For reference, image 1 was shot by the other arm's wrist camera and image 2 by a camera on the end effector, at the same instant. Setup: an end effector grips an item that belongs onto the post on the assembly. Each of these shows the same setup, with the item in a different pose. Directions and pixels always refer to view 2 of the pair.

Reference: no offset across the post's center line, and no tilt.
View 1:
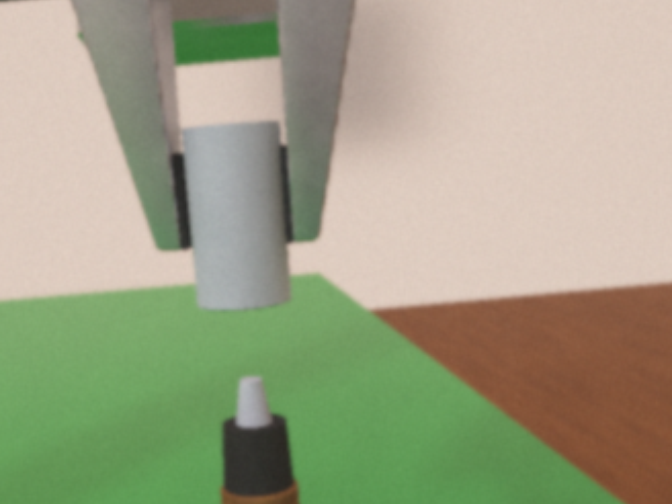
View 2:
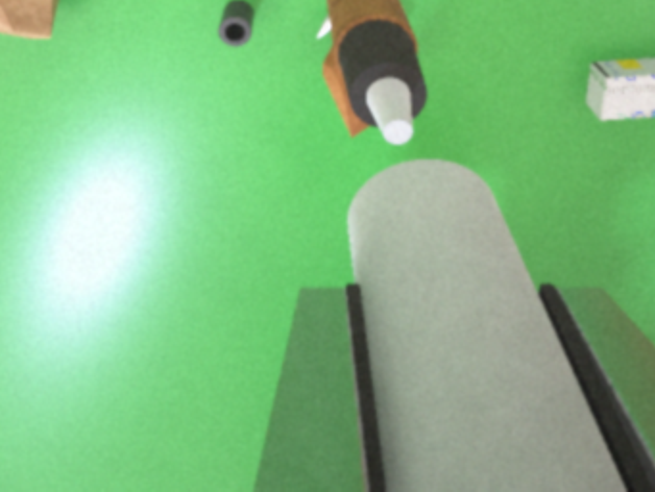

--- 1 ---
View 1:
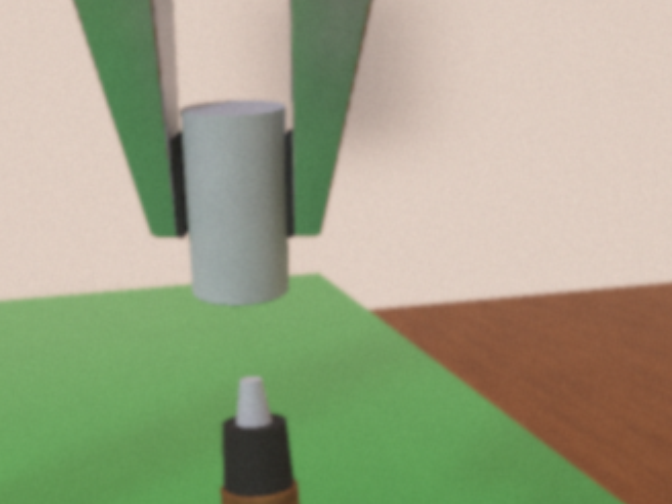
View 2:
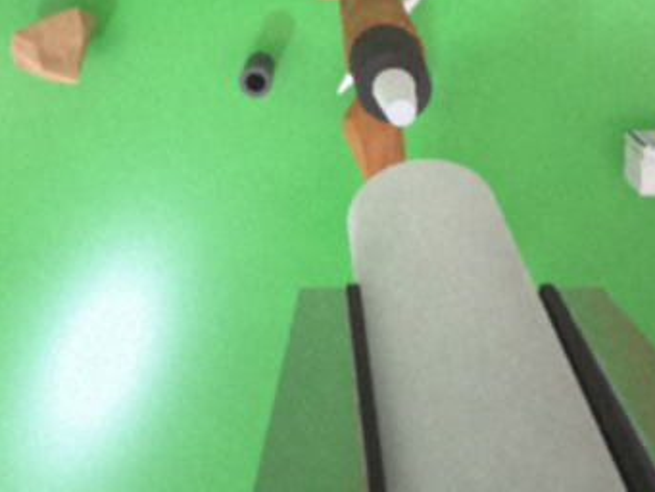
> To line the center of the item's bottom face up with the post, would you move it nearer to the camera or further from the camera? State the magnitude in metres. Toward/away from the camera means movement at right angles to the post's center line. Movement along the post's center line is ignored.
Nearer, 0.004 m
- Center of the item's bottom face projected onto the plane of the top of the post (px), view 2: (400, 137)
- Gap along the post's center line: 0.019 m
